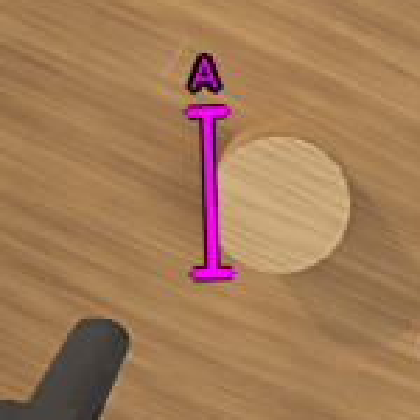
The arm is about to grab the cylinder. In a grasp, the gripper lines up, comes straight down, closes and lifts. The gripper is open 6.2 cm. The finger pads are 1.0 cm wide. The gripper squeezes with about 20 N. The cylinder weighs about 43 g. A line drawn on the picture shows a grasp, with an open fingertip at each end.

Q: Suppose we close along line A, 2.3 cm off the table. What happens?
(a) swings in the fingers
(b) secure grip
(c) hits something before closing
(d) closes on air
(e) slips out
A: e
